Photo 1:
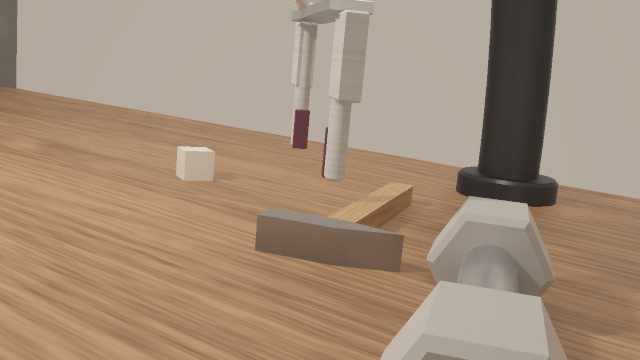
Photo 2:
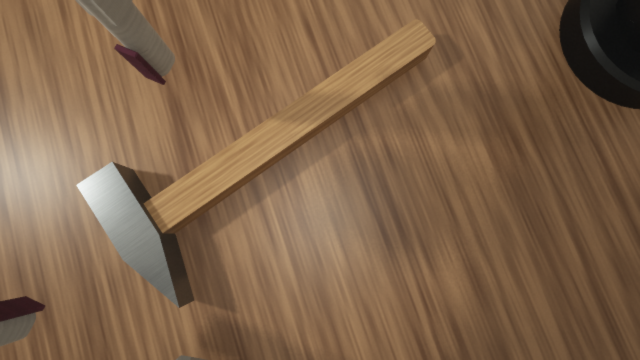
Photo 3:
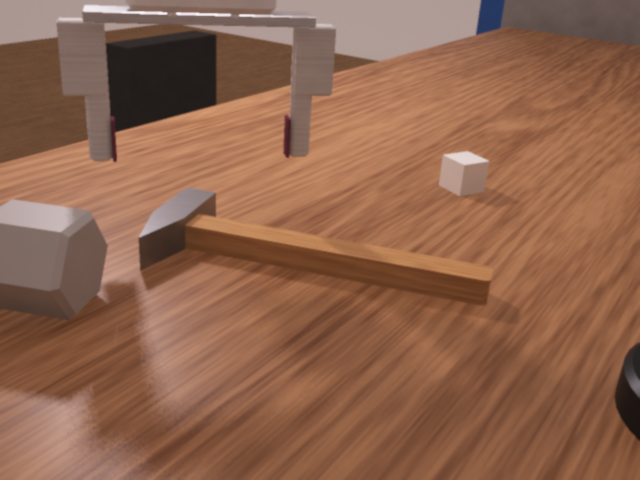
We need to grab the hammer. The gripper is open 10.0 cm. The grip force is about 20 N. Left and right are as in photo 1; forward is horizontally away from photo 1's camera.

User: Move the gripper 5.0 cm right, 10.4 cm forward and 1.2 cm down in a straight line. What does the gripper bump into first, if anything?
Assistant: Nothing
